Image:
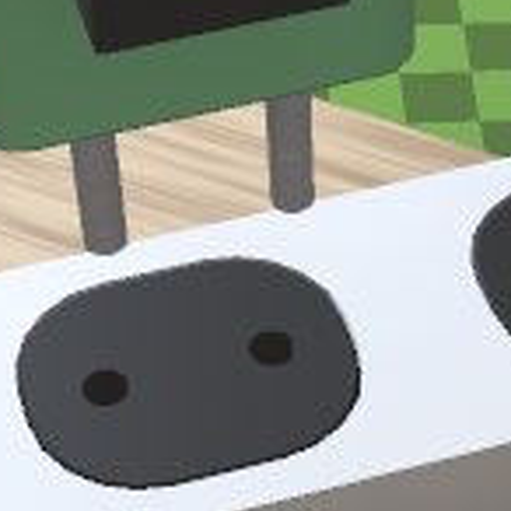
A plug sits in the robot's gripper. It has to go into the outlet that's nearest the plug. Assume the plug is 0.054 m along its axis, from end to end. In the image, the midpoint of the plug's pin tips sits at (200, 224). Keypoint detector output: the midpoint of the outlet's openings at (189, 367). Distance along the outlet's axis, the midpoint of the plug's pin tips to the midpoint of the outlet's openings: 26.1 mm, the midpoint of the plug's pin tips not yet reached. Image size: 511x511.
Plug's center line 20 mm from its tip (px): (184, 47)
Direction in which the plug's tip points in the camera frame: [0.05, 0.71, 0.70]
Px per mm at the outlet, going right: 9.1
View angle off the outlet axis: 40°
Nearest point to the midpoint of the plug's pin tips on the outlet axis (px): (181, 197)
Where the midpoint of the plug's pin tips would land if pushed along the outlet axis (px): (206, 393)
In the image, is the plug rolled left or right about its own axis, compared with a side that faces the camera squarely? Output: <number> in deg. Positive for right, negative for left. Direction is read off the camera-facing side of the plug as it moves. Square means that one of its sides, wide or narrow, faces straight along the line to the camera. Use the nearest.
+13
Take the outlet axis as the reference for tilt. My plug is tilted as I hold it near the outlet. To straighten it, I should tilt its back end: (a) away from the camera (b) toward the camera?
b
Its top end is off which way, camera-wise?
Away from the camera.
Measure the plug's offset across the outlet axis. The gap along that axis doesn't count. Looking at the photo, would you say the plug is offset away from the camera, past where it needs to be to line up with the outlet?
No
